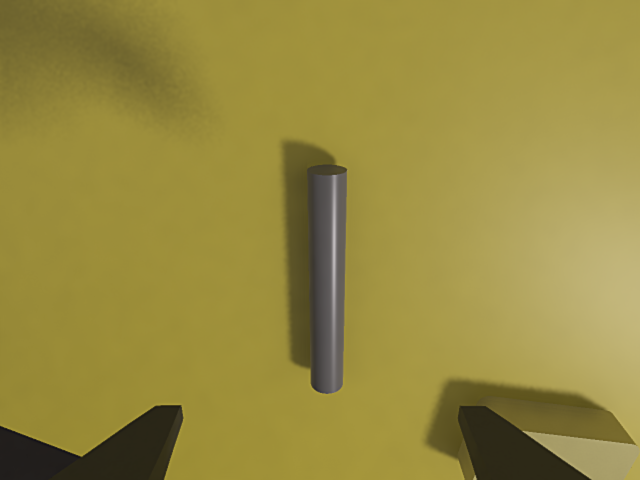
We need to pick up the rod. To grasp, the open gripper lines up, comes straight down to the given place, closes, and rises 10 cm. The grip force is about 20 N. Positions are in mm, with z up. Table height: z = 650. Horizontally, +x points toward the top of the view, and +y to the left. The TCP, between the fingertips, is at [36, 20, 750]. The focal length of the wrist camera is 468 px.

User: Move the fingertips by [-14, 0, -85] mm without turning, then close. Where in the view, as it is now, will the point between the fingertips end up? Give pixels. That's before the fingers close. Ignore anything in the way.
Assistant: [319, 296]

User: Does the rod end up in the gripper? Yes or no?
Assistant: No

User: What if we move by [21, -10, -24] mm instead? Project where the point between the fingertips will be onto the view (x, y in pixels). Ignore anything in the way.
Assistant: [353, 301]

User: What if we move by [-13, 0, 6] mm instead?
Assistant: [319, 463]
